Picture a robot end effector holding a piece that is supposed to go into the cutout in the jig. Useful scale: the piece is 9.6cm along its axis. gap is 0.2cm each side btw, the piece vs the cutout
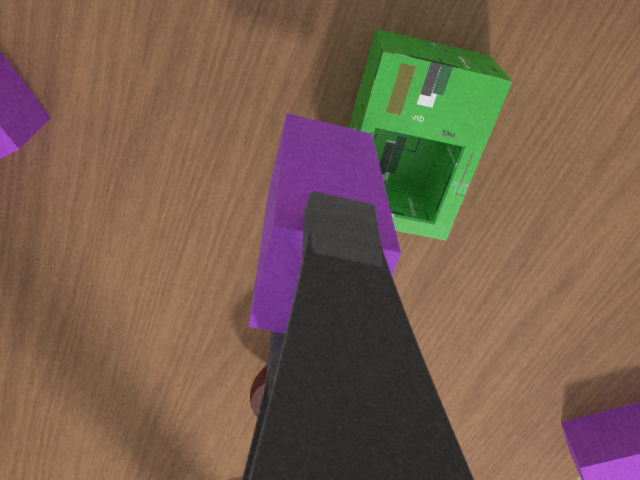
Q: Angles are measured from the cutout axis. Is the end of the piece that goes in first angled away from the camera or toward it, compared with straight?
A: away
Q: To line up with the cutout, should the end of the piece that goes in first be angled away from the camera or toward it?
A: toward
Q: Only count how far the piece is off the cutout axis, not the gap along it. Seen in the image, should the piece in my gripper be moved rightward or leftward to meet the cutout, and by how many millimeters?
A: Rightward, 38.7 mm
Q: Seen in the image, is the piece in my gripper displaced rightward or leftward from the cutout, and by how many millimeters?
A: Leftward, 38.7 mm
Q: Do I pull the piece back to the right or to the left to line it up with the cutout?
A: right
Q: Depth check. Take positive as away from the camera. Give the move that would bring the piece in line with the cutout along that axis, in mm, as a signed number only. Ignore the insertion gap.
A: +20.5
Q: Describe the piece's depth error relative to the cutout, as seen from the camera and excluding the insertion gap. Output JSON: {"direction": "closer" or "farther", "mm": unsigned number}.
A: {"direction": "closer", "mm": 20.5}
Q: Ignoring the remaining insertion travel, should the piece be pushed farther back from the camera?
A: Yes.
